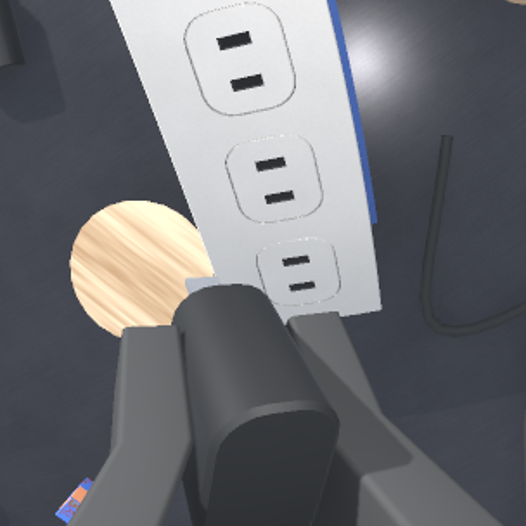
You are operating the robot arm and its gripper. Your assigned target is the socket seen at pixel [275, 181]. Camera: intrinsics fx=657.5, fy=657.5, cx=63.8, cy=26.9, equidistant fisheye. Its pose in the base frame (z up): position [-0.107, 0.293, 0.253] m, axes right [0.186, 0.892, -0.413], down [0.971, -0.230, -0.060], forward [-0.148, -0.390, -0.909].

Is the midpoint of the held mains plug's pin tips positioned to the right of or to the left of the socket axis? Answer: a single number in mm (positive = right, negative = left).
-15.5

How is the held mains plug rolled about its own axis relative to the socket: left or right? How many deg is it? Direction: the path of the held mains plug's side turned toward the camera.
Right, 20°

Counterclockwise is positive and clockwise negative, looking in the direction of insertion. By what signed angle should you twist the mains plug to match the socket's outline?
+20°

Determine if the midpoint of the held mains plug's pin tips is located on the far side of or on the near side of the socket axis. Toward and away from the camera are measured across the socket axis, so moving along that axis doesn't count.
Near side

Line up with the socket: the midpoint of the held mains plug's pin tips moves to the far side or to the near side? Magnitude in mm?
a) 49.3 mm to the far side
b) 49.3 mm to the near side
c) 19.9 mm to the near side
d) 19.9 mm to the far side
d

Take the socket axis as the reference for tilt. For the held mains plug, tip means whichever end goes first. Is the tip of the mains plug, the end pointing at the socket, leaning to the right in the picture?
No

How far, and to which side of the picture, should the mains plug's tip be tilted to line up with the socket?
17° to the right

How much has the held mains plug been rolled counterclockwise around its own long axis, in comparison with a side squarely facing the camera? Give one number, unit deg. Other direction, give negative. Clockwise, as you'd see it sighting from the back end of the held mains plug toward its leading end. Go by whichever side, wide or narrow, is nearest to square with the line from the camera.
-22

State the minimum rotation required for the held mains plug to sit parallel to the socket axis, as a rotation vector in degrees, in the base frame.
[19, 15, -11]

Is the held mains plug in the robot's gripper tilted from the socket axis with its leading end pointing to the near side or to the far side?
Far side

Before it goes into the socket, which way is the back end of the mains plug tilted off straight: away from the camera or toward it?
The back end is tilted 21° toward the camera.

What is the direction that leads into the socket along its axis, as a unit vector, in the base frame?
[-0.51, 0.00, -0.86]
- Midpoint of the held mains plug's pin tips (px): (198, 307)
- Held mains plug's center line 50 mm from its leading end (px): (265, 485)
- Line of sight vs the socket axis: 40°
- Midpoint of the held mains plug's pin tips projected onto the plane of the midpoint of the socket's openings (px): (222, 122)
